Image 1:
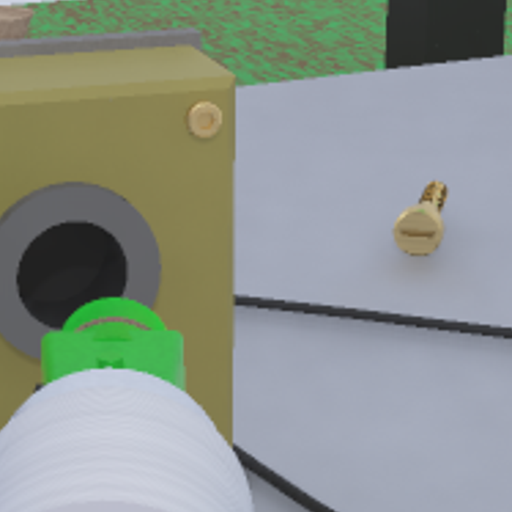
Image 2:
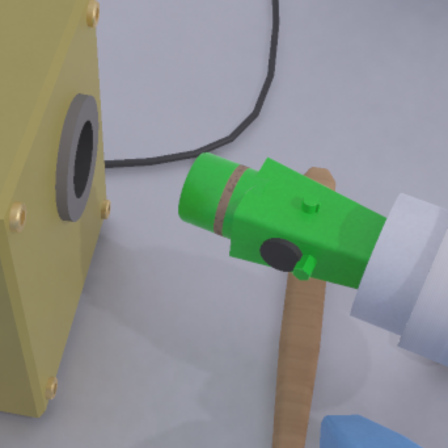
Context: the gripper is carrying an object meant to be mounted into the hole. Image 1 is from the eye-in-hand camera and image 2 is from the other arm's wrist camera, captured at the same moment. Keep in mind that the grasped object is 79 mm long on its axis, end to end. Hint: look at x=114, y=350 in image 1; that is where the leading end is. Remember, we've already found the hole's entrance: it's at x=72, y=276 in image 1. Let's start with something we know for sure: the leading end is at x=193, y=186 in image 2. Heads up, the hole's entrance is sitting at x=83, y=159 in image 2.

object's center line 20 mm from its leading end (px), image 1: x=112, y=407
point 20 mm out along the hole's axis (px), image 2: x=176, y=174
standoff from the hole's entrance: 23.7 mm
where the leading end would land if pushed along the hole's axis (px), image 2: x=84, y=168
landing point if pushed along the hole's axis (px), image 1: x=72, y=293
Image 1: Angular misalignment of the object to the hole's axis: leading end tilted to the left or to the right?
right
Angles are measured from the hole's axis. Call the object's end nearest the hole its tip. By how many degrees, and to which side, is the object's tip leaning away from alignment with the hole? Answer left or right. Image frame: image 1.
15 degrees, right
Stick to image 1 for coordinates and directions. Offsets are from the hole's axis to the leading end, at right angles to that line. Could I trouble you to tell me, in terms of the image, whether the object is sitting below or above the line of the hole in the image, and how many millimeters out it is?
Below, 2.6 mm
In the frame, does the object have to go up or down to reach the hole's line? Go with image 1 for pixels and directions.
It has to go up in the frame.
